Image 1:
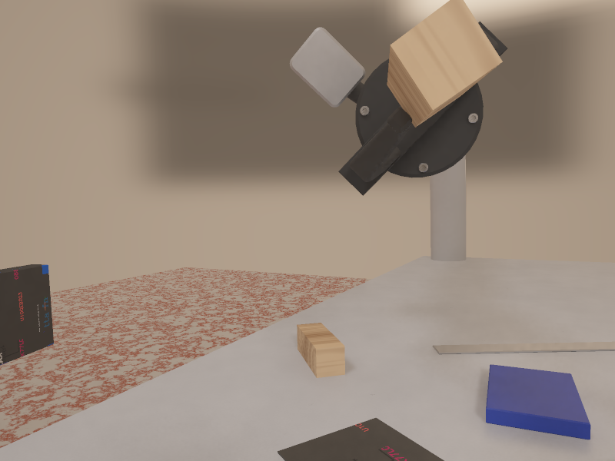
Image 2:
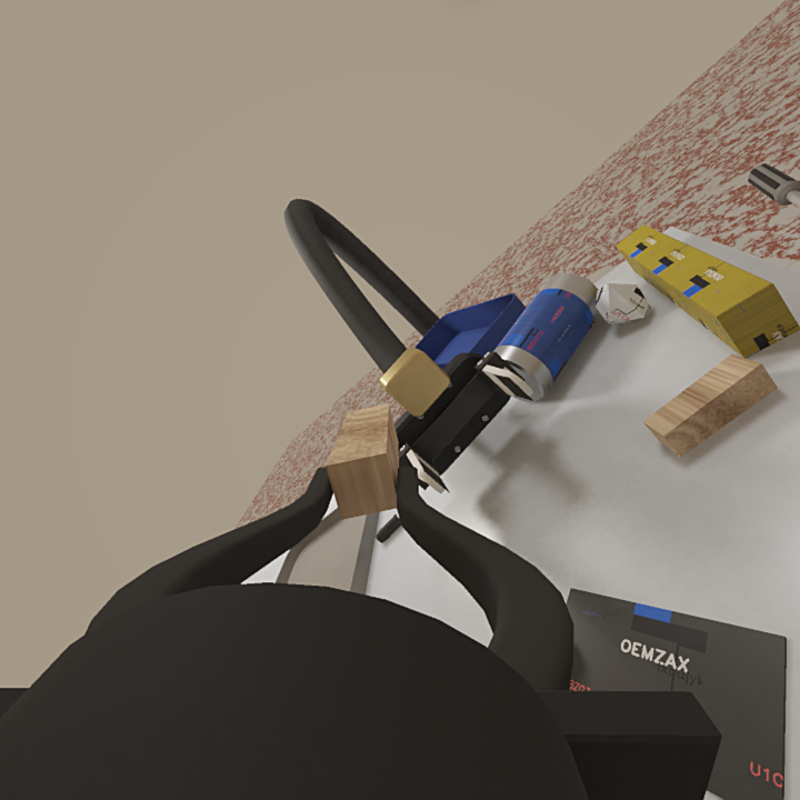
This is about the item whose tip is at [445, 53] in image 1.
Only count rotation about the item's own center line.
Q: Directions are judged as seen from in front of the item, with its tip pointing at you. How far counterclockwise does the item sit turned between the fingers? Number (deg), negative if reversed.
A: -12

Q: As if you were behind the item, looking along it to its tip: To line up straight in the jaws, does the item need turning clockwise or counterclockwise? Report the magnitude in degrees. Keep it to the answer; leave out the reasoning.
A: Clockwise, 12°

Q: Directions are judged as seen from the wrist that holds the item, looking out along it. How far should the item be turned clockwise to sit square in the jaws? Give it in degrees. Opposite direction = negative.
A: 12

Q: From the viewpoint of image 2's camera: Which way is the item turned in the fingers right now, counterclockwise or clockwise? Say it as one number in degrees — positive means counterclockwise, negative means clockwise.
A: 12
